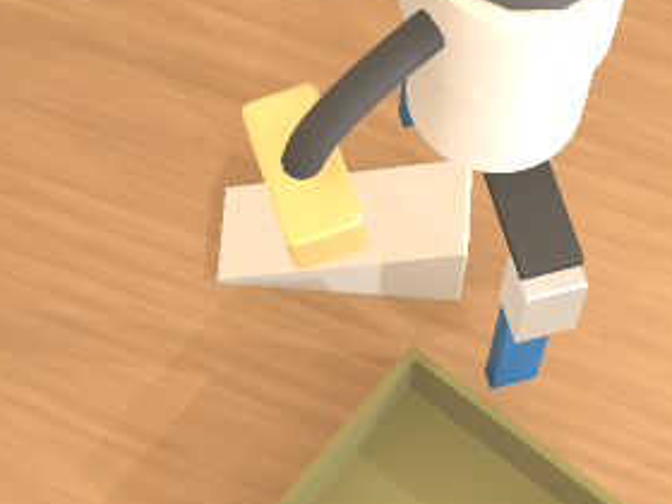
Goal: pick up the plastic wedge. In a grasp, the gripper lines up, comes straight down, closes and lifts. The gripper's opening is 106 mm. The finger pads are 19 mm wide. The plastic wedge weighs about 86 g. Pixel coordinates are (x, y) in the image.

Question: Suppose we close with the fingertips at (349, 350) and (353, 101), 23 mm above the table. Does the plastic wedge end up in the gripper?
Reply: Yes
